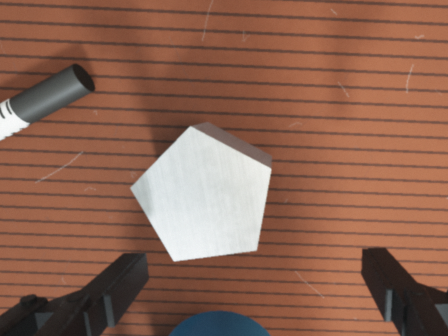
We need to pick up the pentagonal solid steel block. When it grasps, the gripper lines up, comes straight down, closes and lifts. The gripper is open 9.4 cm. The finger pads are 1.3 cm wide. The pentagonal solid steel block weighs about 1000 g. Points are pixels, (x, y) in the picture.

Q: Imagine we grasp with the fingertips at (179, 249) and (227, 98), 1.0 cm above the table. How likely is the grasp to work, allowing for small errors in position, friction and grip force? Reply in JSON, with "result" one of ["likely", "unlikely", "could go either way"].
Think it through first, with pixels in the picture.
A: Way in: clear.
The fingers overlap it by 3.2 cm from their tips.
Width at the pads: 6.7 cm
Once gripped, the pads press on it about 5° from head-on.
Weight: about 1000 g
Center of mass: (212, 190), 0.9 cm horizontally from the middle of where it's gripped
The pads can hold that.
Answer: {"result": "likely"}
